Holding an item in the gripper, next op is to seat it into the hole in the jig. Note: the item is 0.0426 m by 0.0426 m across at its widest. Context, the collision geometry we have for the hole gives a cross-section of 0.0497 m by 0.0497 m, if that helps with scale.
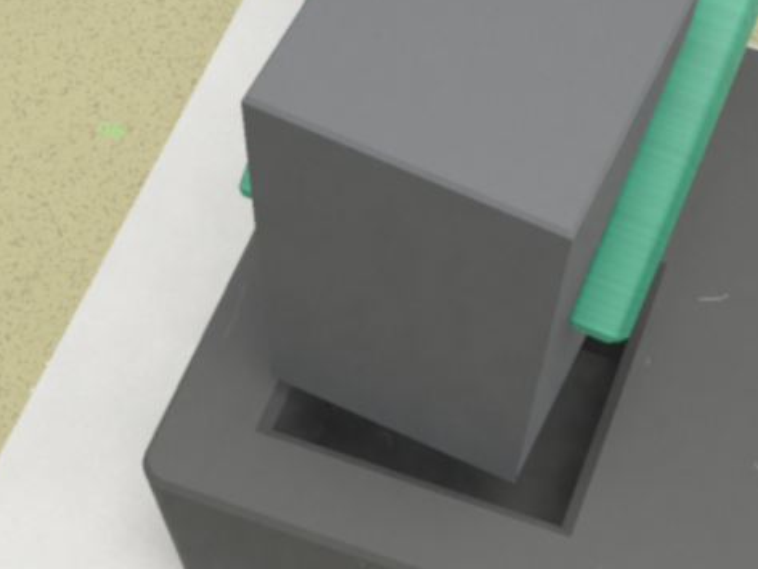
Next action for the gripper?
Swing the item's top 2 deg left, pivoting on its bottom. Twist it 5 deg counterclockwise, as seen from its top. Shift the item 3.3 mm right. Then push it straight in.

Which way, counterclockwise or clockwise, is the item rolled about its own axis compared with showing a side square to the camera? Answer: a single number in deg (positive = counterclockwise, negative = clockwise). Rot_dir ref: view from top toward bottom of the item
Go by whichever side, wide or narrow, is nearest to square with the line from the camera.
-19
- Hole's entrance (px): (466, 344)
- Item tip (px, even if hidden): (447, 325)
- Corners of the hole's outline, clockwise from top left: (380, 184), (653, 268), (562, 522), (270, 424)
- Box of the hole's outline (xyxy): [270, 184, 653, 522]
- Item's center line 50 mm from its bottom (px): (467, 143)
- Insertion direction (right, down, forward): [-0.01, 0.41, 0.91]
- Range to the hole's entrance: 25.3 cm
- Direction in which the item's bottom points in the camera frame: [-0.05, 0.40, 0.91]
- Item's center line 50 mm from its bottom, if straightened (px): (451, 139)
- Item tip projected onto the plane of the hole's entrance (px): (447, 335)
